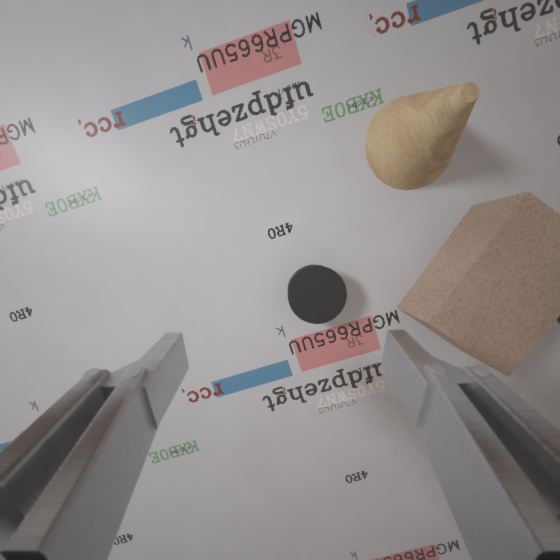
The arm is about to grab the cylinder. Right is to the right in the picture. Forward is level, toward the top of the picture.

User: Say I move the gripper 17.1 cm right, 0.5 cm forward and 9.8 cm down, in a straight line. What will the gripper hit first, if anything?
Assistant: The box
